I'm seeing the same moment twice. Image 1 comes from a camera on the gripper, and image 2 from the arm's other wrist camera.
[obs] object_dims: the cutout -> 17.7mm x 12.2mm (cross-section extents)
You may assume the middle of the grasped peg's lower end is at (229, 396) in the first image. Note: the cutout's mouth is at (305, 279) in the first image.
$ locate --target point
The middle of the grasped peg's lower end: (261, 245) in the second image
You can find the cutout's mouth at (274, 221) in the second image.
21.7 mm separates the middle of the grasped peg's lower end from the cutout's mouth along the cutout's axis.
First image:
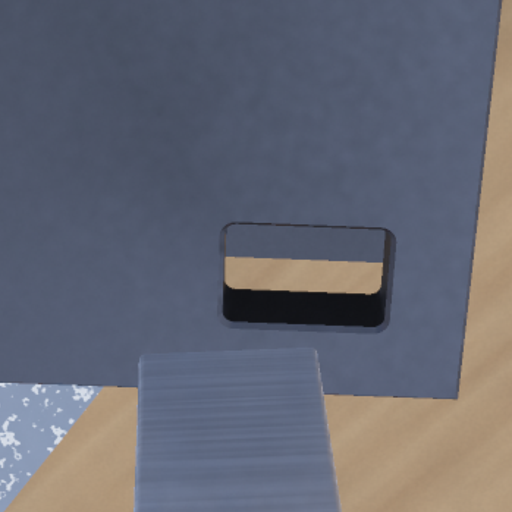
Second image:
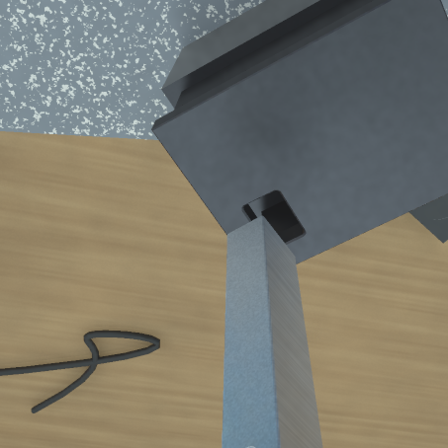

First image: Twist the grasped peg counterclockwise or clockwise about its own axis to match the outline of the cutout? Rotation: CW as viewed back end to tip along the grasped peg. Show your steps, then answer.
Across its tip, its midline runs from (147, 399) to (310, 393)
Matched to the cutout, that would run from (147, 396) to (310, 396)
So it's rolled about 3° counterclockwise
Answer: Clockwise

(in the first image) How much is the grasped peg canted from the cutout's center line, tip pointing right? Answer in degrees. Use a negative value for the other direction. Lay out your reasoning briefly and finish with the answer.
Tip at (229, 396)
10 mm back along its center line: (233, 462)
If it were straight, that would be at (225, 462)
The difference has a component of 7.9 px right
At about 11.32 px/mm, that's 7.9 / 11.32 = 0.7 mm
Its back end leans asin(0.7 / 10) = 4° that way, so its tip points left
Answer: -4

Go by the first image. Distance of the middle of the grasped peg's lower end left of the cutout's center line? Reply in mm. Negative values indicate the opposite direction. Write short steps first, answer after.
Tip at (229, 396), cutout at (305, 279)
Gap along the axis ≈ 21.7 mm
Pushed straight in, it lands at (236, 278)
Its miss has a component of 69.4 px left
Scale that way ≈ 9.3 px/mm
Offset = 69.4 / 9.3 = 7.5 mm
Answer: 7.5

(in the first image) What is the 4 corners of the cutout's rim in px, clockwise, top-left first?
(224, 226), (392, 232), (384, 330), (221, 324)

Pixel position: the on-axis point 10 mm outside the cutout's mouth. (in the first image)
(306, 329)

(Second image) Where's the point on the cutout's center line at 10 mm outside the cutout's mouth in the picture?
(275, 239)

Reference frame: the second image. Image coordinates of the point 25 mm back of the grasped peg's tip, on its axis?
(266, 316)

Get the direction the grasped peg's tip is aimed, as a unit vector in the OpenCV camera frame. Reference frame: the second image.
[-0.07, -0.49, 0.87]

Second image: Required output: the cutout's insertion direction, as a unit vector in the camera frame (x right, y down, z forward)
[-0.04, -0.44, 0.90]

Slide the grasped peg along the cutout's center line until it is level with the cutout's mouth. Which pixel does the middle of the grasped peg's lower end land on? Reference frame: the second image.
(261, 203)
